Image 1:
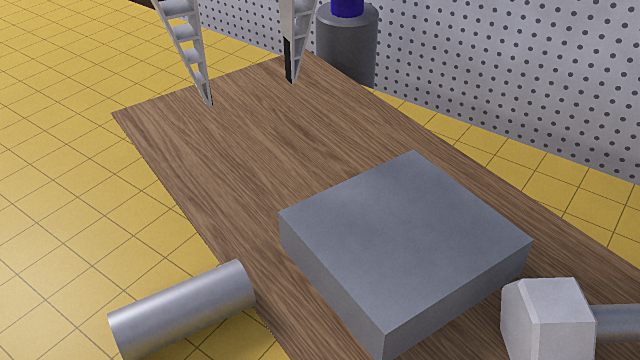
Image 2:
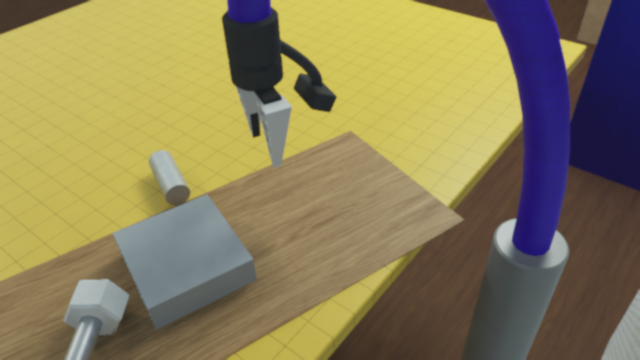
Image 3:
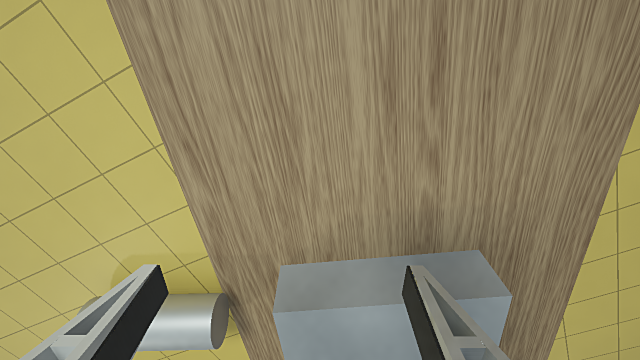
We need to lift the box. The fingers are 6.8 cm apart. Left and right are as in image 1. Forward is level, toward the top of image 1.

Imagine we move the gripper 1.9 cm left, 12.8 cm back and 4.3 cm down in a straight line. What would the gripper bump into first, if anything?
Nothing
